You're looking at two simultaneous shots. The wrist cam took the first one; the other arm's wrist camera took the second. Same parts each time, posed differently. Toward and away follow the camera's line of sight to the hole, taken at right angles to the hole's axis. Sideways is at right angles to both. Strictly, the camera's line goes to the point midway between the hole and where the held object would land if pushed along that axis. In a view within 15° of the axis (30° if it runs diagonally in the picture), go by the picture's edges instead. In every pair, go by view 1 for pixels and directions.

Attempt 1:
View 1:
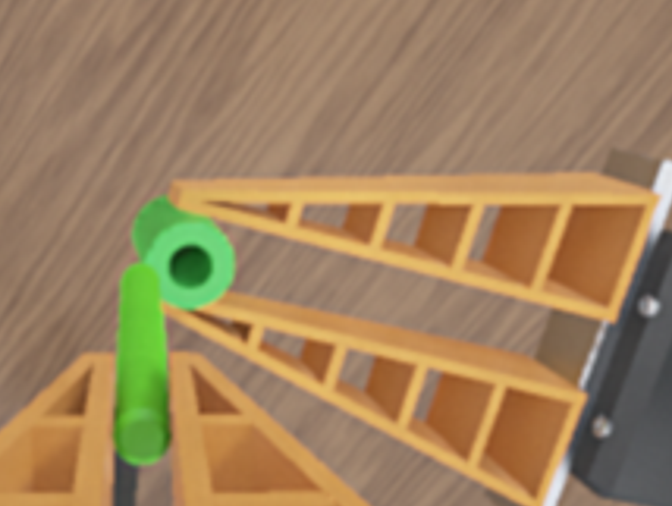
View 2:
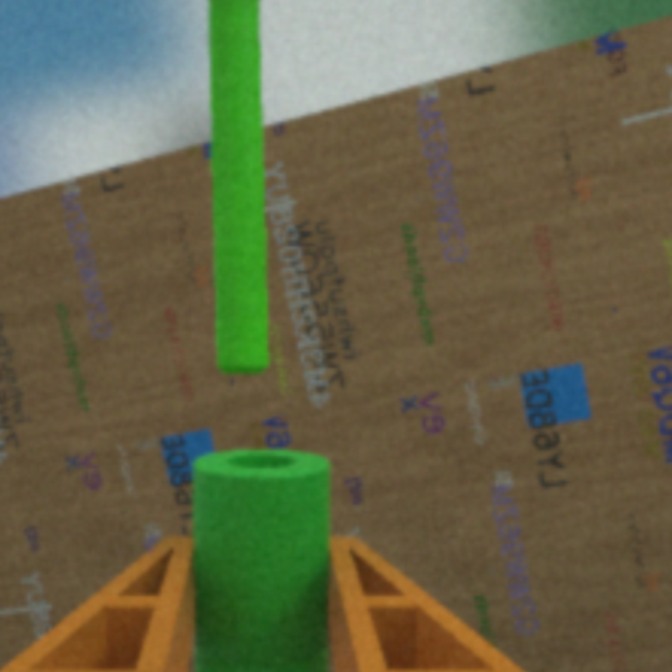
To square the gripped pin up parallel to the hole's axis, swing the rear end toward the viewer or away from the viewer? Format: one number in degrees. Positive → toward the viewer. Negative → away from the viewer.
-2.5

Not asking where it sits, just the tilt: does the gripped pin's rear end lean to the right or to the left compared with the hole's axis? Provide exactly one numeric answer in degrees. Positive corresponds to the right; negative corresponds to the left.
-5.1

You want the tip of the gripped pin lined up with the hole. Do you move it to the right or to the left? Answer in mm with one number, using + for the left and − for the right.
-11.3
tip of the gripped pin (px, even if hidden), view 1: (140, 280)

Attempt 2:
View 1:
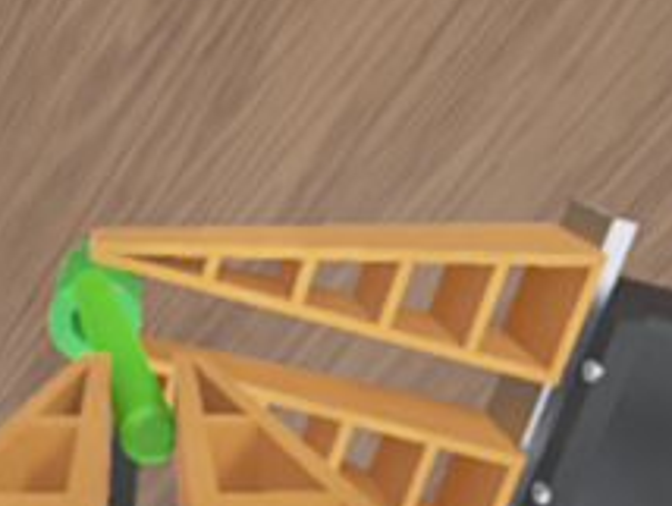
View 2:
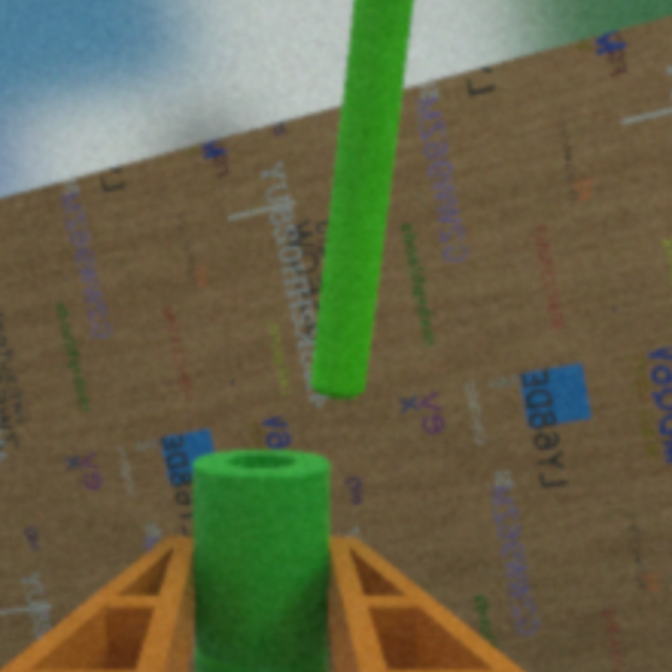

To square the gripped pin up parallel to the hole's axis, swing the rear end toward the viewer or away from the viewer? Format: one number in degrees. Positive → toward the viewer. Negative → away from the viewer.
-4.4

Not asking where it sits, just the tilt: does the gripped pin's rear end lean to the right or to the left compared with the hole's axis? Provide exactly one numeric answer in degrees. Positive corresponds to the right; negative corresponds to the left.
8.4

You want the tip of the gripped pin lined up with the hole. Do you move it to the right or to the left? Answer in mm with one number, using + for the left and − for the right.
-1.9
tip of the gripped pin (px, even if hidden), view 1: (90, 286)

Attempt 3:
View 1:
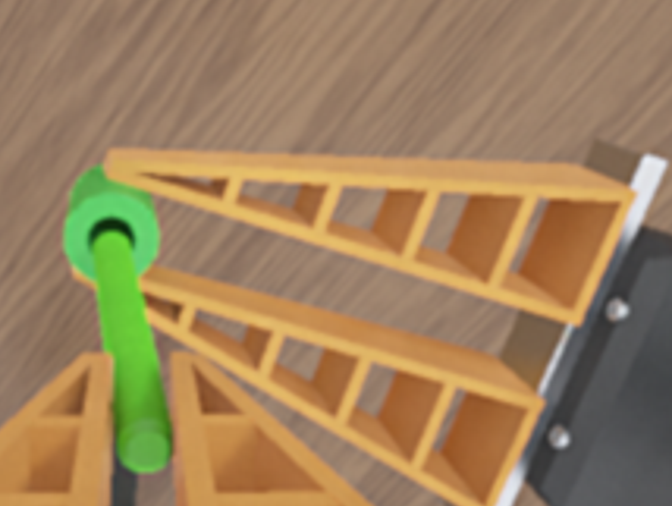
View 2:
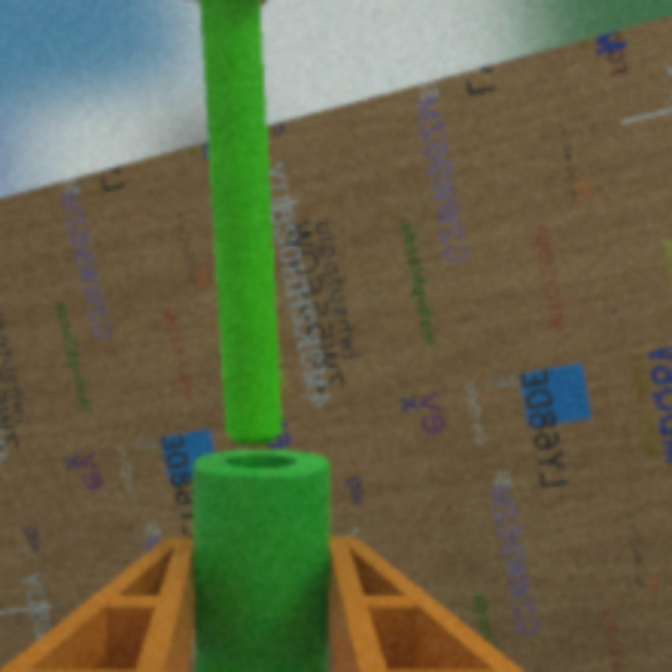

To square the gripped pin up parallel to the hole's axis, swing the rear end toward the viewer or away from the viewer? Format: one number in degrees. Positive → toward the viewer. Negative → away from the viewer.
4.3

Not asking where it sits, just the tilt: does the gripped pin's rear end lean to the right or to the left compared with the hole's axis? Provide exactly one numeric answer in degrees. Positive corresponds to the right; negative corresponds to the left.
3.5

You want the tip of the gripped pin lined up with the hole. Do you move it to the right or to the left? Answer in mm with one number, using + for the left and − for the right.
0.0
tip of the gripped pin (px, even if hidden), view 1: (111, 249)

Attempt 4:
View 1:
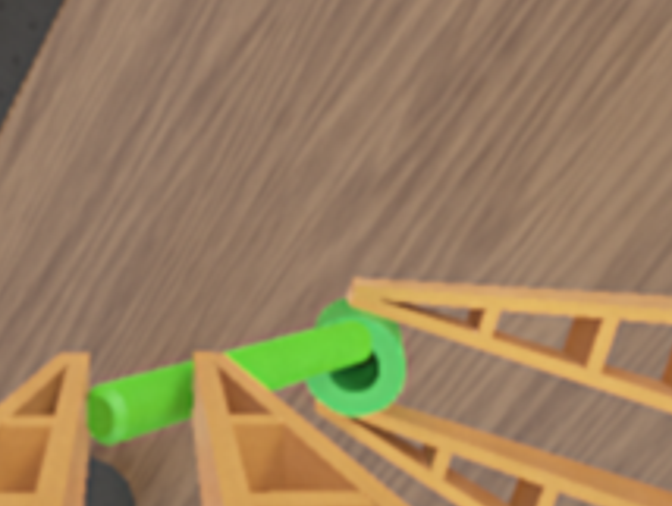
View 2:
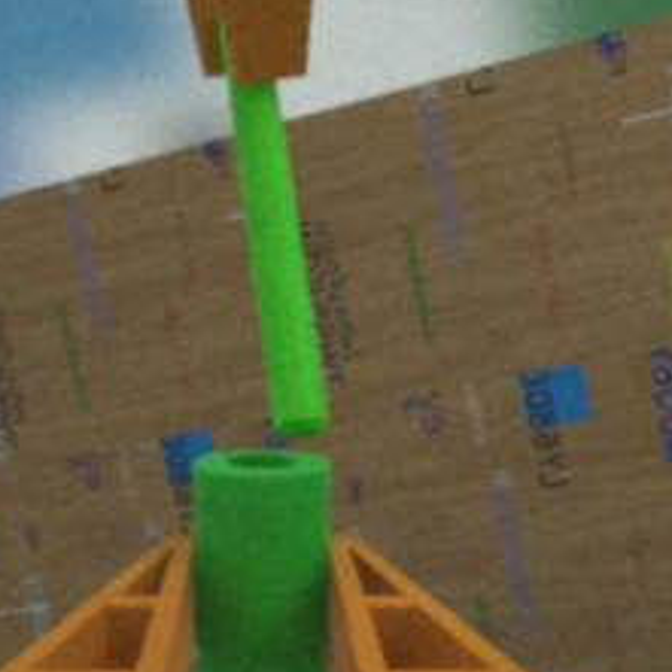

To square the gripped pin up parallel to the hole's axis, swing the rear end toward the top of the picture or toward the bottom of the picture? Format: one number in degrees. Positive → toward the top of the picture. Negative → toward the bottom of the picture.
0.0

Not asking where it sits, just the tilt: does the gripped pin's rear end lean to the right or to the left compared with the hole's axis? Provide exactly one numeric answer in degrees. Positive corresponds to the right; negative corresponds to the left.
-25.3

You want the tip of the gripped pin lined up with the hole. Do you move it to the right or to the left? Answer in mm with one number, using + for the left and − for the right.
0.6
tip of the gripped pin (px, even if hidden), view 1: (356, 340)
